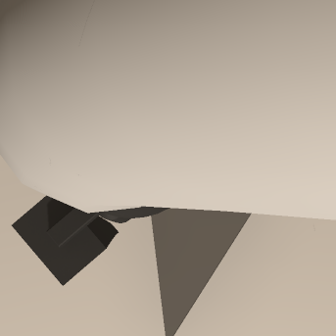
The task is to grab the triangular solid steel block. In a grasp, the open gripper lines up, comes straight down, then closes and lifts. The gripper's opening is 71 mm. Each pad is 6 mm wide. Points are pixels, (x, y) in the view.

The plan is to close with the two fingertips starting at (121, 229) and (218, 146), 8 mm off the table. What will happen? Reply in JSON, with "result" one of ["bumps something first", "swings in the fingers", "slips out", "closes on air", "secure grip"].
{"result": "slips out"}
